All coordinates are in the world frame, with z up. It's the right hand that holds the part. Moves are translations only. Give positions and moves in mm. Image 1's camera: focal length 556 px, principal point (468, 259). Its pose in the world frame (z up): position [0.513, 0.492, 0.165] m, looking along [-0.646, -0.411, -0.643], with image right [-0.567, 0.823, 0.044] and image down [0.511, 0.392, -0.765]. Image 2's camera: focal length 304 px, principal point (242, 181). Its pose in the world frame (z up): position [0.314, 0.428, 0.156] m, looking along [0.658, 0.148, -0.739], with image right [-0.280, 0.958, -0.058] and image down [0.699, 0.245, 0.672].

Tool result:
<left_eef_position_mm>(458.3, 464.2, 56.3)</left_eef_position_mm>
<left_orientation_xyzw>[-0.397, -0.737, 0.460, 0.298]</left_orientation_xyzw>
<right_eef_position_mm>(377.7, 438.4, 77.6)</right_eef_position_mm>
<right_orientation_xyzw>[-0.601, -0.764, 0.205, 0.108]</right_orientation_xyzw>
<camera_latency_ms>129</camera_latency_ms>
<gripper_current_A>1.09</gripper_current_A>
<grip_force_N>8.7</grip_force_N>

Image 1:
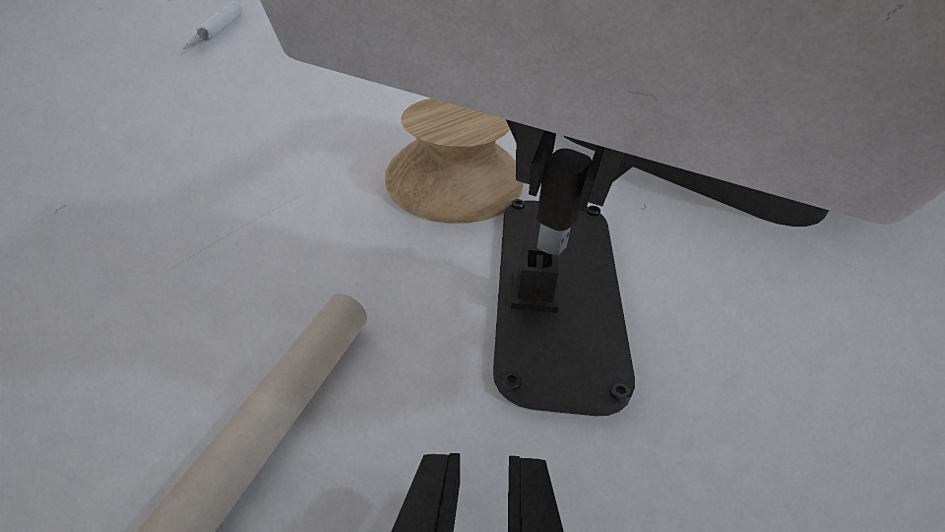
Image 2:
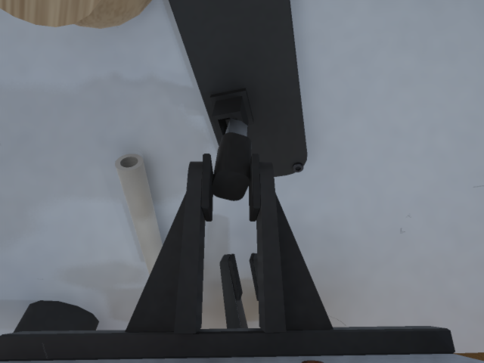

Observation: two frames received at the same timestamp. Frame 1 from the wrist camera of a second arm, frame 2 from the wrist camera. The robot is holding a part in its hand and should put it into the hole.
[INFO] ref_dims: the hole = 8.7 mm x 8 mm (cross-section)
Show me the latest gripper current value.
1.09 A

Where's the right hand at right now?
(377.7, 438.4, 77.6)
